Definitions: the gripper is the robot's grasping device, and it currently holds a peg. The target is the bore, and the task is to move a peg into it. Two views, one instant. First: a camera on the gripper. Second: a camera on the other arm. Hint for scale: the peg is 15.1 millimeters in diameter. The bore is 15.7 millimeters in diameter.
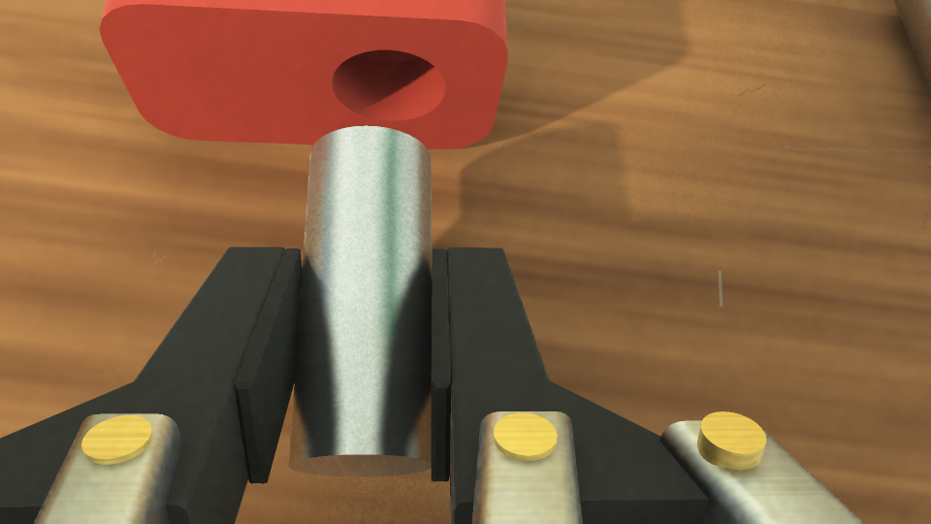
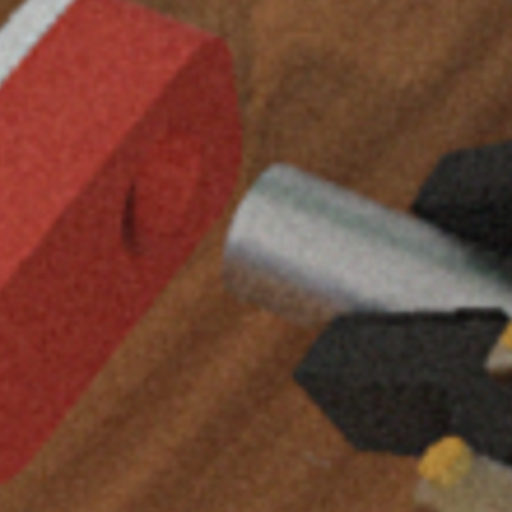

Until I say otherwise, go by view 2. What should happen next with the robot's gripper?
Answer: Shift the peg 4.3 mm away from the camera. Then slide it straight in.
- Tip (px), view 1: (371, 160)
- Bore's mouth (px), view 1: (389, 87)
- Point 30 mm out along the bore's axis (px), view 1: (383, 288)
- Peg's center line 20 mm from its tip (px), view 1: (366, 309)
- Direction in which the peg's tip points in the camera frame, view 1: [-0.02, -0.91, 0.40]
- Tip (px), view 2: (259, 229)
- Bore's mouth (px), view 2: (161, 190)
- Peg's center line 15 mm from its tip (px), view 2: (383, 283)
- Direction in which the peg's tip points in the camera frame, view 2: [-0.83, -0.33, 0.46]
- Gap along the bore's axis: 14.2 mm
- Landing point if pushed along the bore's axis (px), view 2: (148, 179)
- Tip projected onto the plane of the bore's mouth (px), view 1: (374, 69)
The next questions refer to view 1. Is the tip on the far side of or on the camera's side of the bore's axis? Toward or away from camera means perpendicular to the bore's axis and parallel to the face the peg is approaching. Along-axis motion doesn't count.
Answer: Camera's side
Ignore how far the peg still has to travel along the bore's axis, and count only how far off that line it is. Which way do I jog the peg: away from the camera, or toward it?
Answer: away
